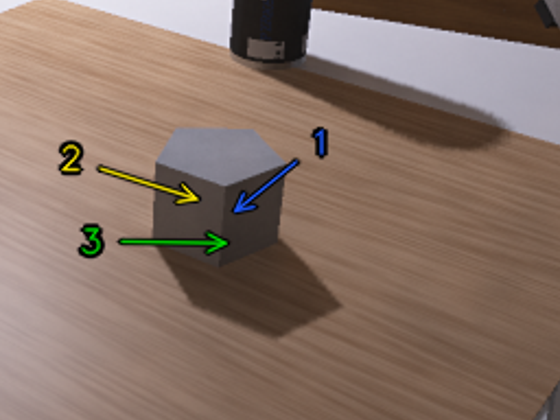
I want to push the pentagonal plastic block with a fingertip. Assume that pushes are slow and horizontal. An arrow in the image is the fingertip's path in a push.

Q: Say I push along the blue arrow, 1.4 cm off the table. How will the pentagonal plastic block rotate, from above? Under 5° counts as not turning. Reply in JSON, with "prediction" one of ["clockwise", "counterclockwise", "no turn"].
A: {"prediction": "clockwise"}
